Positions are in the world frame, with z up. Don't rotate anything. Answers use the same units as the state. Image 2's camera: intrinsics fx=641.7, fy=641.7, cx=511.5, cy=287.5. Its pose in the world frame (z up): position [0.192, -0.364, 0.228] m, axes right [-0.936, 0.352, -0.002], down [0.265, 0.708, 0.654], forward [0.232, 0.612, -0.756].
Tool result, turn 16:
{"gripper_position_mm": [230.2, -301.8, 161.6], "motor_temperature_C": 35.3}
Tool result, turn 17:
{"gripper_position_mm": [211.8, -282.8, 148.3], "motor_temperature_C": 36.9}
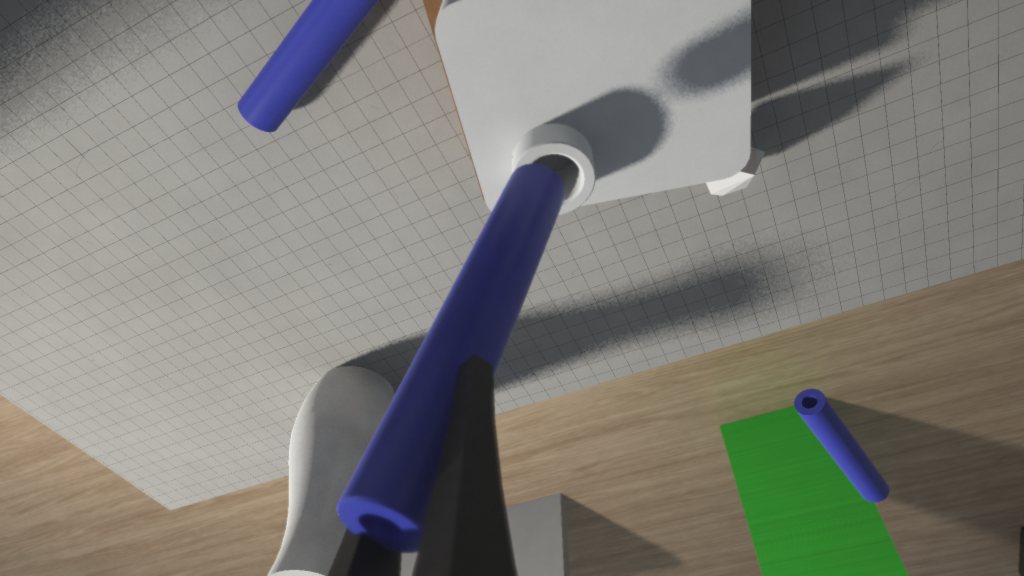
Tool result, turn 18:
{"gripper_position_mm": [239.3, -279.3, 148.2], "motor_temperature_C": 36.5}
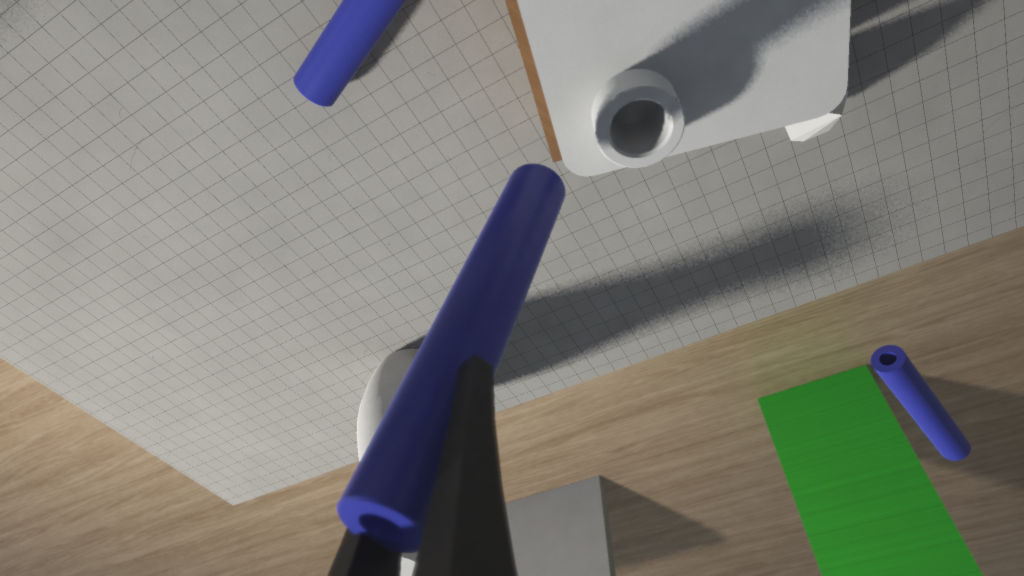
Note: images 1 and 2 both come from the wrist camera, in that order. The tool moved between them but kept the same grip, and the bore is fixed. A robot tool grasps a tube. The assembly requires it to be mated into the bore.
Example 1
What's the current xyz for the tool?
[239.3, -279.3, 148.2]
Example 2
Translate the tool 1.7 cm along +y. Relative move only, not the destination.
[0.0, 17.0, 0.0]
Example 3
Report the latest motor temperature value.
36.5 C
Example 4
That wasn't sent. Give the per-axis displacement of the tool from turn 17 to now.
[27.5, 3.5, -0.1]
